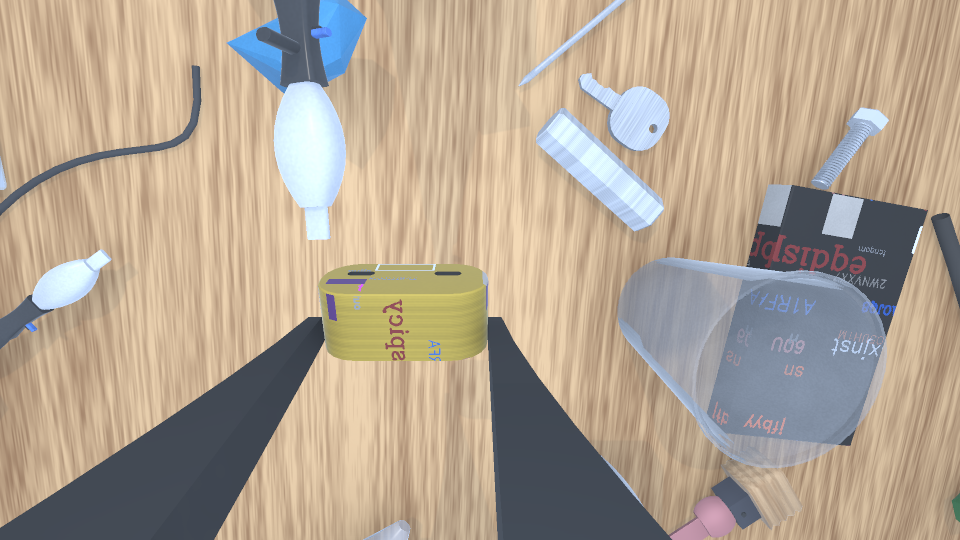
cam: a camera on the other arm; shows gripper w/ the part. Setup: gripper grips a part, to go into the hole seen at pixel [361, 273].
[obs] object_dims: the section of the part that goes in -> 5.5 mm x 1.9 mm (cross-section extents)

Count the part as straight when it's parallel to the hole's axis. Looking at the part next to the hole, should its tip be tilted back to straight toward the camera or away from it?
Its tip should be tilted back away from the camera.
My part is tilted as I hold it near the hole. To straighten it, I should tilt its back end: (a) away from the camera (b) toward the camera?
b
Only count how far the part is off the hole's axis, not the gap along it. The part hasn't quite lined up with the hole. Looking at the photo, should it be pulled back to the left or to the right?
It should be pulled back to the right.
